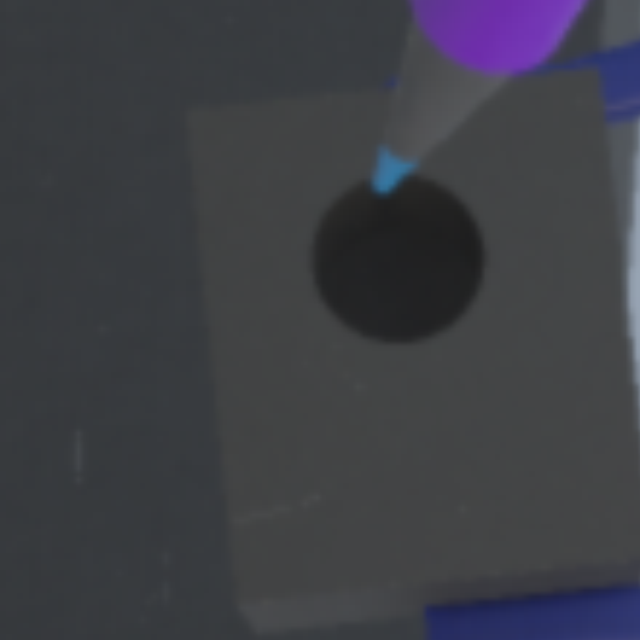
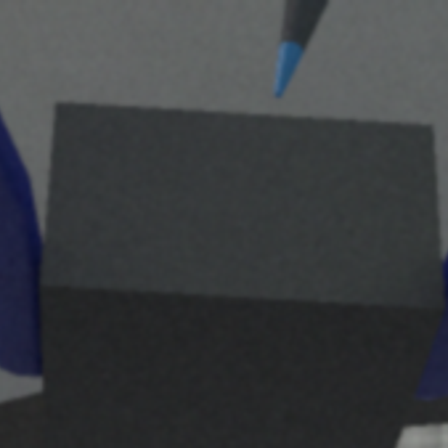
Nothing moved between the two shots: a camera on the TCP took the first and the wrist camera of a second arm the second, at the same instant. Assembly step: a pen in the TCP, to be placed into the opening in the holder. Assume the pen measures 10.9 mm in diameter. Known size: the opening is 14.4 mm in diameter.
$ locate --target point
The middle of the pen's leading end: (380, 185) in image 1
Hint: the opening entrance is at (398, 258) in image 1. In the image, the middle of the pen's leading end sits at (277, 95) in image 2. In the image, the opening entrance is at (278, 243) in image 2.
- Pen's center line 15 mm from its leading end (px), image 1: (440, 84)
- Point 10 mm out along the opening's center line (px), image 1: (395, 231)
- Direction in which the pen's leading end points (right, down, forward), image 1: [-0.34, 0.40, 0.85]
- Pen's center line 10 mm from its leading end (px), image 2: (298, 24)
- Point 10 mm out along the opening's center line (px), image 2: (278, 182)
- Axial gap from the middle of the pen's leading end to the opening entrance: 26 mm
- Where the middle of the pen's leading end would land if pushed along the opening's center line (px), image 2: (278, 248)
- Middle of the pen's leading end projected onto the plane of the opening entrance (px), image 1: (388, 259)

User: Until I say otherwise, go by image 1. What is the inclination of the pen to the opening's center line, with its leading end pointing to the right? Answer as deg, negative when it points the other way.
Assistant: -17

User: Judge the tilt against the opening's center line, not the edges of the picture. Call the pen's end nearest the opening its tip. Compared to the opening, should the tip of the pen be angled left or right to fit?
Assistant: Right.

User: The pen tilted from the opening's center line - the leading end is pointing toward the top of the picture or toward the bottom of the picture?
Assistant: Down

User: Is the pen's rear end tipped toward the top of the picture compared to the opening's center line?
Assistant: Yes
